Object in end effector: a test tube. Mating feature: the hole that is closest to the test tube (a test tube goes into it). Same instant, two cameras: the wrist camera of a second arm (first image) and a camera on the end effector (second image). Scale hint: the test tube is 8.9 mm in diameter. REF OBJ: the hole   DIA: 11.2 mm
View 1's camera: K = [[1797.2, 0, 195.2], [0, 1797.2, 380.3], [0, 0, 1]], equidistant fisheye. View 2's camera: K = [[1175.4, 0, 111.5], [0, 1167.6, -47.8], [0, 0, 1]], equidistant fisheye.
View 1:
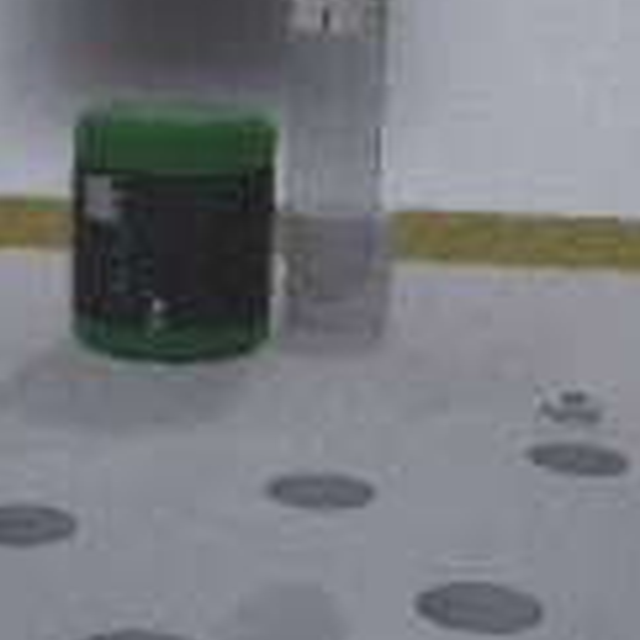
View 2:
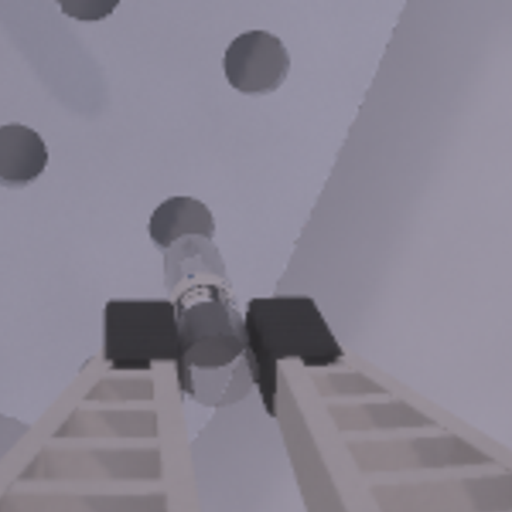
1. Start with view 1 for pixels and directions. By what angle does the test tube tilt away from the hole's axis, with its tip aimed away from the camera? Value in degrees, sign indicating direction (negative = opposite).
0
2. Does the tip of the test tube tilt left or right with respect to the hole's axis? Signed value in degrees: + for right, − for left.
0
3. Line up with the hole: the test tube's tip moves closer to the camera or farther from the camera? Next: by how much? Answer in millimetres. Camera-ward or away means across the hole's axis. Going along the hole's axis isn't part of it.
0 mm
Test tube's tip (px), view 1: [326, 297]
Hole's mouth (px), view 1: [320, 490]
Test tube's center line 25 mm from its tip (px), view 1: [339, 38]
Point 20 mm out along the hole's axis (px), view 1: [330, 294]
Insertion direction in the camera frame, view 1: [-0.03, 0.96, 0.28]
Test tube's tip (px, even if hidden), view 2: [191, 255]
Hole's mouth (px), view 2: [181, 227]
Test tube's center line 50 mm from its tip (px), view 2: [217, 366]
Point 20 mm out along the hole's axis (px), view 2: [189, 257]
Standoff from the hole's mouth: 20 mm
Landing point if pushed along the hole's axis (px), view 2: [183, 226]
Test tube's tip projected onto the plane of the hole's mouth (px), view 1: [316, 490]
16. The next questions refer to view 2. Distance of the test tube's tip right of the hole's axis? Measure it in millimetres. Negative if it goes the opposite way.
0
